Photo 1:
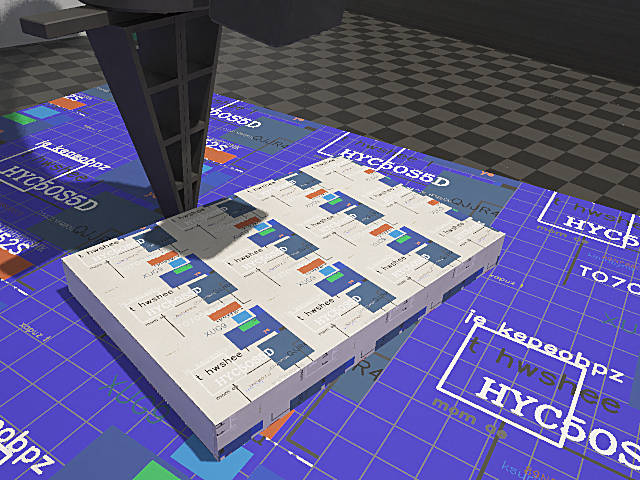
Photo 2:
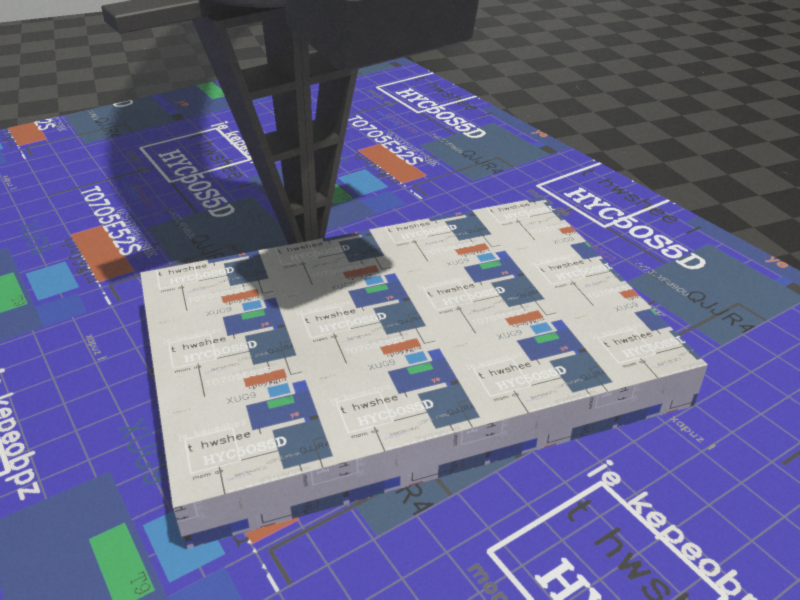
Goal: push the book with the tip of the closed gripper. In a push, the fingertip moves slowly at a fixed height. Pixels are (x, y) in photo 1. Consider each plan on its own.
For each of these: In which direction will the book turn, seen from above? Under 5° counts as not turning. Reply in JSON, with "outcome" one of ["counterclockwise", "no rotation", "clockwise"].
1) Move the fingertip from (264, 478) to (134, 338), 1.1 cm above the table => {"outcome": "clockwise"}
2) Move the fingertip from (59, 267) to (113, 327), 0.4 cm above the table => {"outcome": "counterclockwise"}
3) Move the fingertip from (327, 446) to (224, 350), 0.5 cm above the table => {"outcome": "clockwise"}
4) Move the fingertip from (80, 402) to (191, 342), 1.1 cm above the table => {"outcome": "no rotation"}
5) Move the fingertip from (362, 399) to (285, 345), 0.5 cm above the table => {"outcome": "clockwise"}
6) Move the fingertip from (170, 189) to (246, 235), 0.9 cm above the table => {"outcome": "no rotation"}
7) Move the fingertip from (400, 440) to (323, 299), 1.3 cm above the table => {"outcome": "no rotation"}
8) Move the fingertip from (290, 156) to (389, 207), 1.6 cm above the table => {"outcome": "clockwise"}
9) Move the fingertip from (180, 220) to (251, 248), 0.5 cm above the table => {"outcome": "no rotation"}
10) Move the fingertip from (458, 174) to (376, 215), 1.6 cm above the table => {"outcome": "no rotation"}
